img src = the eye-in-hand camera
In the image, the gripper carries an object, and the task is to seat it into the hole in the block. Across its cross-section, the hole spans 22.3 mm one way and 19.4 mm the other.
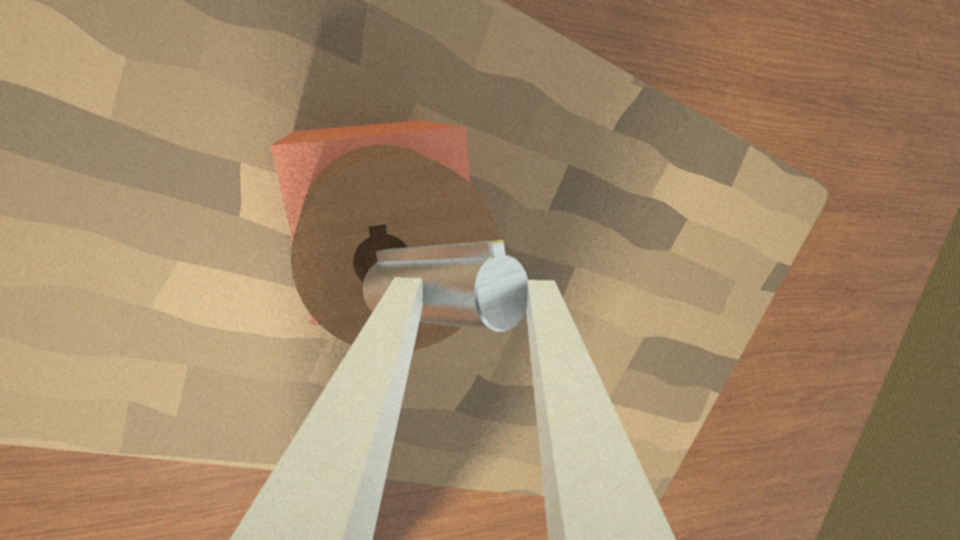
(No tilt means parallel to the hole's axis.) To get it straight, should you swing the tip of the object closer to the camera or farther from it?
closer

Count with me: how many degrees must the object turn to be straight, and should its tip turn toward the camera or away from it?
10 degrees, toward the camera.

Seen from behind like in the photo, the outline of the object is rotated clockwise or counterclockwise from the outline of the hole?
clockwise

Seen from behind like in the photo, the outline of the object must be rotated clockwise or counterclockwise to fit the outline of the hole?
counterclockwise

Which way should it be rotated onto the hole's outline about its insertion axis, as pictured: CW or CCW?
CCW

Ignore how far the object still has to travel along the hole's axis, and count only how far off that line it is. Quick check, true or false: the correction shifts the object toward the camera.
True

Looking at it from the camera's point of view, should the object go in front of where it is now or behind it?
front

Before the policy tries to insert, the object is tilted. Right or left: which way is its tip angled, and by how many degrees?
Left, 30 degrees

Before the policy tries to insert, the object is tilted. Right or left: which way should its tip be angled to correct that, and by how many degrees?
Right, 30 degrees
